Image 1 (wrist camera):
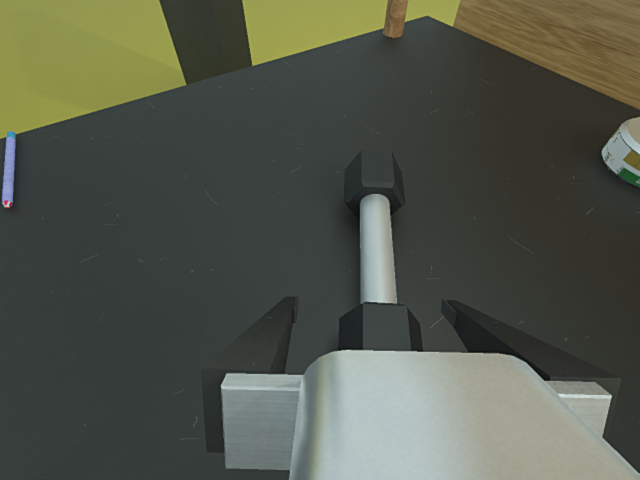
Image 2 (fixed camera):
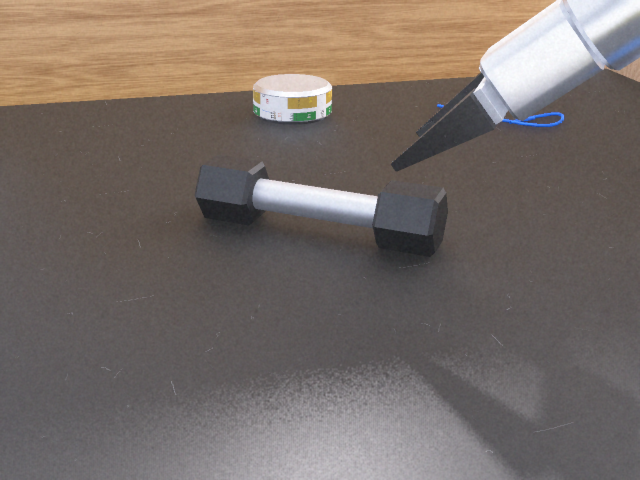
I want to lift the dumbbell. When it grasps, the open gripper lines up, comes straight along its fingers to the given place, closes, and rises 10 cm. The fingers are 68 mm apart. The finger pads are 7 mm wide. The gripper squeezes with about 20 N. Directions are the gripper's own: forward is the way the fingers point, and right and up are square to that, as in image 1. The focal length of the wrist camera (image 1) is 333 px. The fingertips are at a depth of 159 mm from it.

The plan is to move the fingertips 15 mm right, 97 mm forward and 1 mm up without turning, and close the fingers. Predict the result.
It's held firmly, and lifts cleanly.

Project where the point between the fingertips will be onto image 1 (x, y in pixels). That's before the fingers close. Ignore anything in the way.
(373, 251)

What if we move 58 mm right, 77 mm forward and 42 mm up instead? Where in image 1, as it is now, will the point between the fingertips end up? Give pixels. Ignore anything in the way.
(443, 201)

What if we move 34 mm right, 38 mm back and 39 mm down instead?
(464, 436)

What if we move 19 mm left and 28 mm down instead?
(329, 356)

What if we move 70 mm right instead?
(517, 306)

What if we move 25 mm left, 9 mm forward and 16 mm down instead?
(317, 323)

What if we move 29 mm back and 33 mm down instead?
(374, 408)

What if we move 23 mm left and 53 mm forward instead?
(321, 269)

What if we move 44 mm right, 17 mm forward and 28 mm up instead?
(455, 241)
